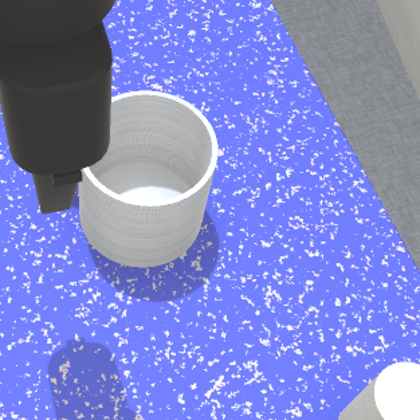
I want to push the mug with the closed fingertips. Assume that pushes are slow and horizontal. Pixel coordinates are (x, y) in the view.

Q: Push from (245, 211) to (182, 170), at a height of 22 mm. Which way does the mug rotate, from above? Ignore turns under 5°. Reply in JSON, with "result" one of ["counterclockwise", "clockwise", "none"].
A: {"result": "counterclockwise"}
